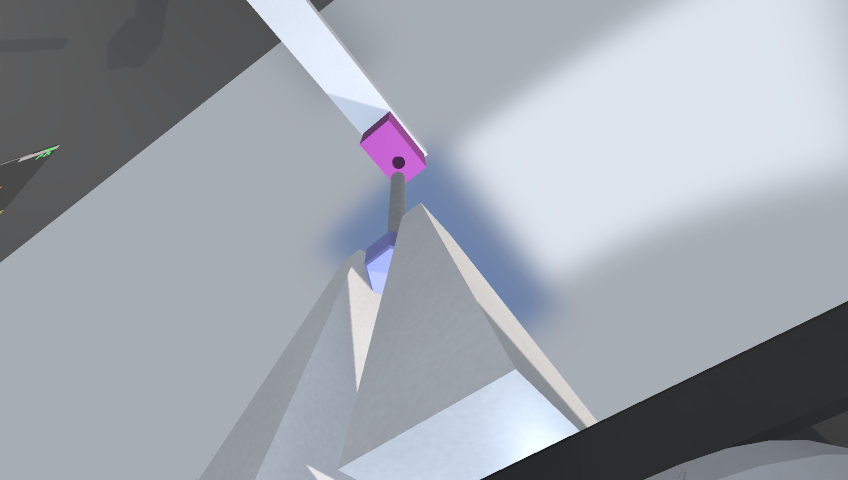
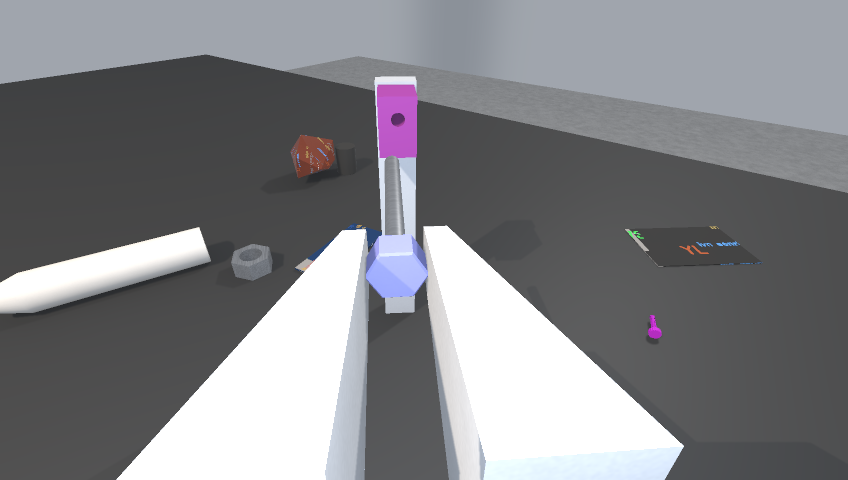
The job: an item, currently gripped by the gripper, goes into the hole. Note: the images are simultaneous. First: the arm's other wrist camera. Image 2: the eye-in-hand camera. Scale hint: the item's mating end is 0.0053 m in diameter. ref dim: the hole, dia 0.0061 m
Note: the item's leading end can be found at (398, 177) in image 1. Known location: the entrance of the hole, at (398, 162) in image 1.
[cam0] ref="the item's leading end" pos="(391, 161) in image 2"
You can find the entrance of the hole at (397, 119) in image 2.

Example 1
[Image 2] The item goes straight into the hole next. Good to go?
No. Move the item 3.6 mm right and 3.8 mm to the near side. Then guide it straight in.
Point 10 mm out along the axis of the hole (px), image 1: (398, 169)
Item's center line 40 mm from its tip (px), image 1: (397, 224)
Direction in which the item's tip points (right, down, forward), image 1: [-0.03, -0.48, 0.88]
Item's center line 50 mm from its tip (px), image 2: (395, 238)
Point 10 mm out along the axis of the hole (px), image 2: (398, 127)
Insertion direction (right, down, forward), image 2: [-0.07, -0.57, 0.82]
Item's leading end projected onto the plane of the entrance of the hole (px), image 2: (390, 129)
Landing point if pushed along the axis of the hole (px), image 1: (398, 151)
